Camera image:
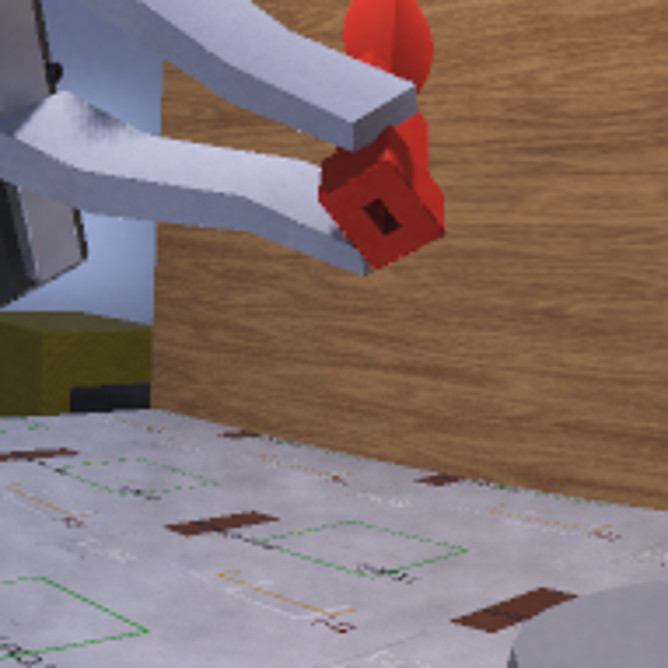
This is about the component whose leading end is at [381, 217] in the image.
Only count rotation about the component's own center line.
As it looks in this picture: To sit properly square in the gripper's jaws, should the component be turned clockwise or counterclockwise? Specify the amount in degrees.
Clockwise, 30°
